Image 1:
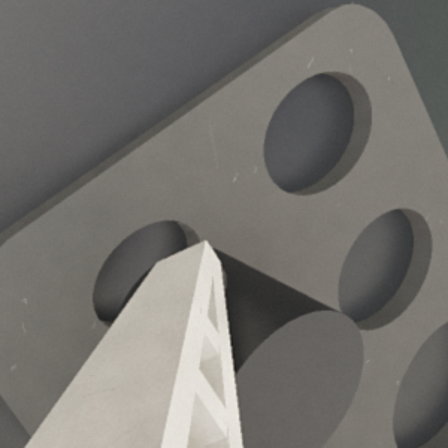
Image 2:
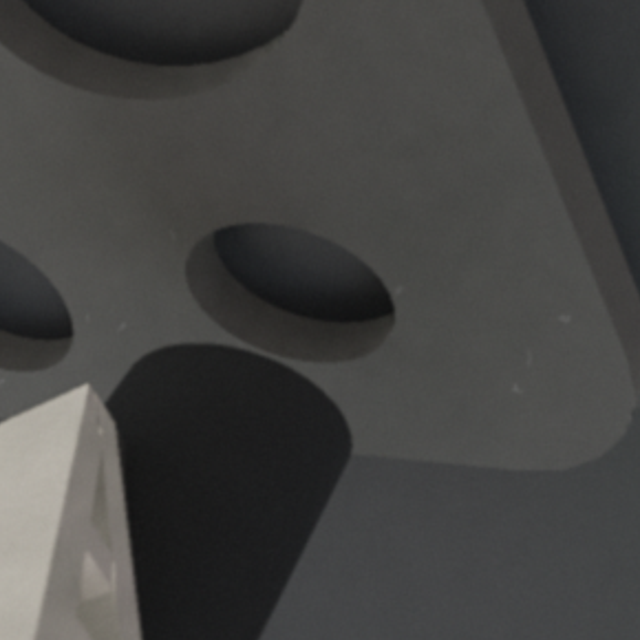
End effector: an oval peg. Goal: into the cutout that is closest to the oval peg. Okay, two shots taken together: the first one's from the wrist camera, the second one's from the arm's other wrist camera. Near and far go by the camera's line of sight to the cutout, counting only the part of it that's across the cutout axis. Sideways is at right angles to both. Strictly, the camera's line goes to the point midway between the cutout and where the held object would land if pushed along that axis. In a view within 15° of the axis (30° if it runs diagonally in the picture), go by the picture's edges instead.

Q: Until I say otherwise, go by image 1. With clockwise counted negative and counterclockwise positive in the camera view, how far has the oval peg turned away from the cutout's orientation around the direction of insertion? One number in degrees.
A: +2°
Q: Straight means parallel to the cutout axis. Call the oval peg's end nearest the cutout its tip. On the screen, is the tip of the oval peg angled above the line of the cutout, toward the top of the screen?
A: Yes
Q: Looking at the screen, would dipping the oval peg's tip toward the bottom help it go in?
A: Yes
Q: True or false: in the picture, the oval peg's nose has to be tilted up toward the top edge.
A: False
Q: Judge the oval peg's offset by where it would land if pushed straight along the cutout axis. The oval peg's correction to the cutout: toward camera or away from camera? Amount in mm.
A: Away from camera, 2 mm.
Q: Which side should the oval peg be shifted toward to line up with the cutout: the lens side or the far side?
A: the far side
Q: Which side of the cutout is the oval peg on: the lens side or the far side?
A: the lens side
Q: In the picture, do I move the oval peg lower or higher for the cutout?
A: Move it higher in the picture.
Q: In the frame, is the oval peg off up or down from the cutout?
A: down
